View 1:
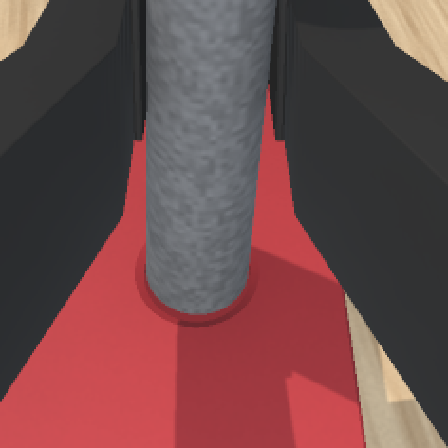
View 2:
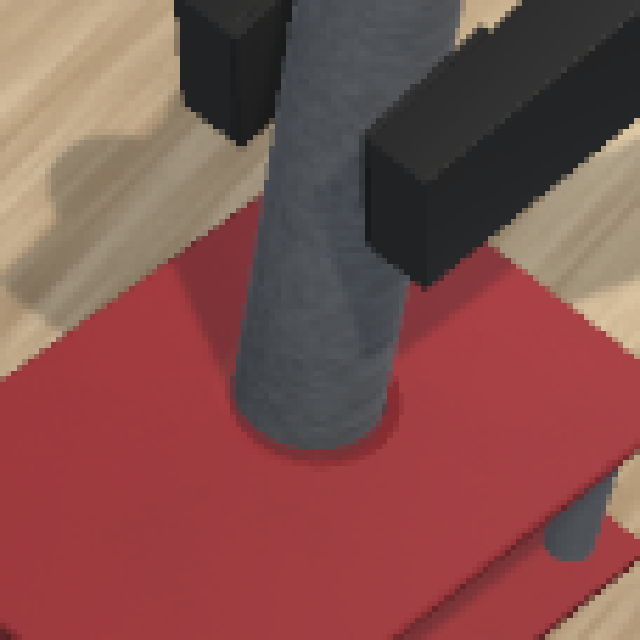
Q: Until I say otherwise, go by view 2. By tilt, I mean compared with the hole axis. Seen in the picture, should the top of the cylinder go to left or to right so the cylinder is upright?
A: right
